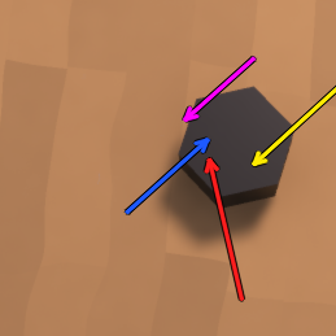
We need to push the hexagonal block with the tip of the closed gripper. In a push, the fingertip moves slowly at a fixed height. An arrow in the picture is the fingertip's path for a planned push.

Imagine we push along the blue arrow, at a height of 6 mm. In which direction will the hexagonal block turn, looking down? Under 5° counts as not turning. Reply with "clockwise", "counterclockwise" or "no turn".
clockwise
